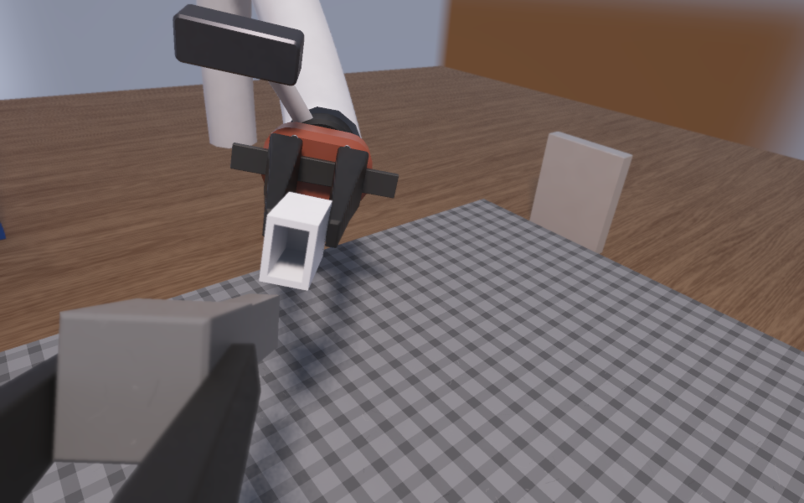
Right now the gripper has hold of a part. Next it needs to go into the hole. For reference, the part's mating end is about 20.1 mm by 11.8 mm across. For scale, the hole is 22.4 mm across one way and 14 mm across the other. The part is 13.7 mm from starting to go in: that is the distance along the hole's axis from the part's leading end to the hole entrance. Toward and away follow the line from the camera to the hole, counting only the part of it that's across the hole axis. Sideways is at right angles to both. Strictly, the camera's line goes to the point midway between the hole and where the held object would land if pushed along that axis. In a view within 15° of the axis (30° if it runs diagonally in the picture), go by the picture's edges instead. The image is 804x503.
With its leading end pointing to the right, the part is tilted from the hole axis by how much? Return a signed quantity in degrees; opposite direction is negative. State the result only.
+9
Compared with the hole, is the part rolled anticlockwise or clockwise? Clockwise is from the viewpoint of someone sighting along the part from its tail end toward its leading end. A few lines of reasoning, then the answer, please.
Across its leading end, its midline runs from (262, 344) to (264, 296)
Matched to the hole, that would run from (258, 343) to (268, 296)
So it's rolled about 9° anticlockwise
So: Anticlockwise
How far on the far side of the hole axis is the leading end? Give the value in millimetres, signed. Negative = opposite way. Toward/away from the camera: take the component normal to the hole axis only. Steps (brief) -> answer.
Leading end at (263, 320), hole at (288, 254)
Gap along the axis ≈ 13.7 mm
Pushed straight in, it lands at (272, 304)
Its miss has a component of 51.3 px further from the camera
Scale that way ≈ 2.23 px/mm
Offset = 51.3 / 2.23 = 23.0 mm
So: +23.0
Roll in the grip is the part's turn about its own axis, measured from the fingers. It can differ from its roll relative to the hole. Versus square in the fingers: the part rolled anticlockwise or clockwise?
Clockwise
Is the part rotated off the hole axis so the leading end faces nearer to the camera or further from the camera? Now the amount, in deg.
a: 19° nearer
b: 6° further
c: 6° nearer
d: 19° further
d
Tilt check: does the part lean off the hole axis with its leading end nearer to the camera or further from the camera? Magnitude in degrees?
Further, 19°
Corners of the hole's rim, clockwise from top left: (273, 224), (309, 231), (301, 282), (267, 275)
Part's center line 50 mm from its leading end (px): (217, 344)
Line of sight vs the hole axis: 25°
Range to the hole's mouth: 19.8 cm
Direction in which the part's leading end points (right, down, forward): [-0.02, 0.00, 1.00]
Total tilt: 21°
